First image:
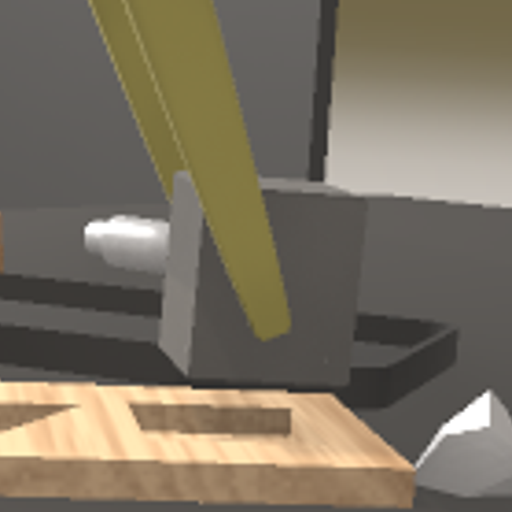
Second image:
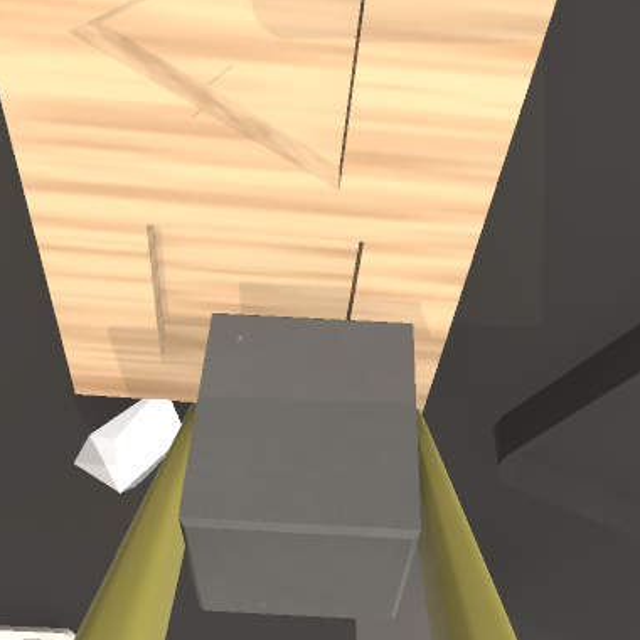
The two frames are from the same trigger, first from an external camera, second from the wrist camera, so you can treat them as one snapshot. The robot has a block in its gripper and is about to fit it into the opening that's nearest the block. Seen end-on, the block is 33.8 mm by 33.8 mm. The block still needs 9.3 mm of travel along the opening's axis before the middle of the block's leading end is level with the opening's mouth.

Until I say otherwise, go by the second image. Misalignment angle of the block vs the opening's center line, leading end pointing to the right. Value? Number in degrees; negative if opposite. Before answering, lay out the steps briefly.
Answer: Leading end at (310, 374)
30 mm back along its center line: (301, 522)
If it were straight, that would be at (305, 520)
The difference has a component of 3.8 px to the left
At about 6.18 px/mm, that's 3.8 / 6.18 = 0.6 mm
Its tail end leans asin(0.6 / 30) = 1° that way, so its leading end points to the right
=> +1
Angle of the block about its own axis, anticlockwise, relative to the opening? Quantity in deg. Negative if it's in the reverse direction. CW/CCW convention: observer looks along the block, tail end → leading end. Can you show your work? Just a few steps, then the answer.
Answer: Across its leading end, its midline runs from (224, 370) to (396, 379)
Matched to the opening, that would run from (224, 367) to (396, 382)
So it's rolled about 3° anticlockwise
=> +3
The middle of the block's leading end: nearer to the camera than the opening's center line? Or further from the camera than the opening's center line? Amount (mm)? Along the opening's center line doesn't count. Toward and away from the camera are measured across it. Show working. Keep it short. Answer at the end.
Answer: The second image: leading end at (310, 374), opening at (253, 307)
The first image: leading end at (249, 369), opening at (223, 422)
Let g be the gap along the axis, d the offset away from the second image's camera, and s the offset to the right in the second image
s ≈ 11.4 mm
In the second image it looks 11.2 mm out along the axis: 0.73 g + 0.68 d - 0.04 s = 11.2
In the first image it looks 4.9 mm across the axis (right is positive): 0.98 d - 0.18 s = 4.9
Solving: g = 9.4 mm, d = 7.1 mm
=> further, 7.1 mm
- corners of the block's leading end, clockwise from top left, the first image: (163, 351), (302, 359), (342, 389), (190, 381)
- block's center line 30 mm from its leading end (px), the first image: (263, 228)
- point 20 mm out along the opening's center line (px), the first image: (229, 326)
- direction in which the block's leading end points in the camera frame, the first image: [-0.09, 0.98, 0.16]
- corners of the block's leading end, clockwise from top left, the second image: (218, 313), (406, 323), (388, 426), (229, 418)
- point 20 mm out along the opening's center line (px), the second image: (244, 394)
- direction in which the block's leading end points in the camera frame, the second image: [0.04, -0.79, 0.61]
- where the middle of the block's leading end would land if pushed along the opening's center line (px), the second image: (312, 337)
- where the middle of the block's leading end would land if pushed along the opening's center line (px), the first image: (246, 412)
